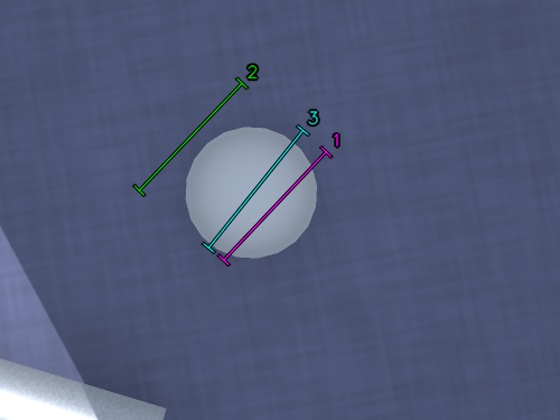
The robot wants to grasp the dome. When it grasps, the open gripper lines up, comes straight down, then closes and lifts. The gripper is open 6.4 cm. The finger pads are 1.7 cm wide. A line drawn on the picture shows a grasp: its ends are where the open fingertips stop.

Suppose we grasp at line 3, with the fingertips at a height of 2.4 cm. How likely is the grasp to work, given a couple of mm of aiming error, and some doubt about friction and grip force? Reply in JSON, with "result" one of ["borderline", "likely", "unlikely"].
{"result": "unlikely"}
